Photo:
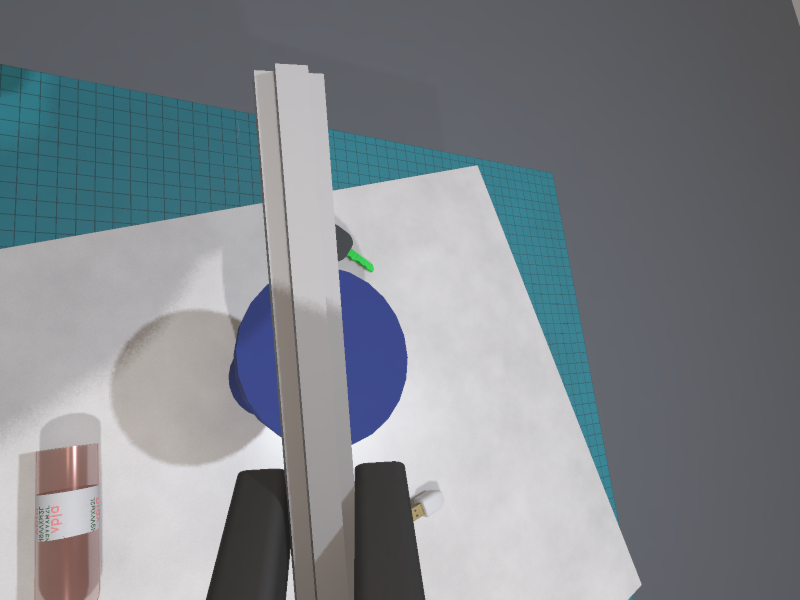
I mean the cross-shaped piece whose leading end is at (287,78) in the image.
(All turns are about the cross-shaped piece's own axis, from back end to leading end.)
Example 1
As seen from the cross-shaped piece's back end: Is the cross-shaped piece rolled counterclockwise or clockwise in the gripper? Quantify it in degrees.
Clockwise, 16°
